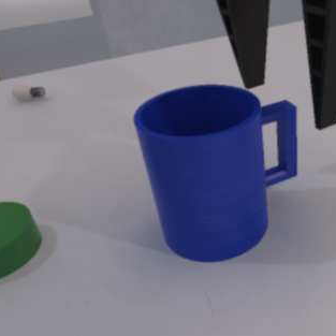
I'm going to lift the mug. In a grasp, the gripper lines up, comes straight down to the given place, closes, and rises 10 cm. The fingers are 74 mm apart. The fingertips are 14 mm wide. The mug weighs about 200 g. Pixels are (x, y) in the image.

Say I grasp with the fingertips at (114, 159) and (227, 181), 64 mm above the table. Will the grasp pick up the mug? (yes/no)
no
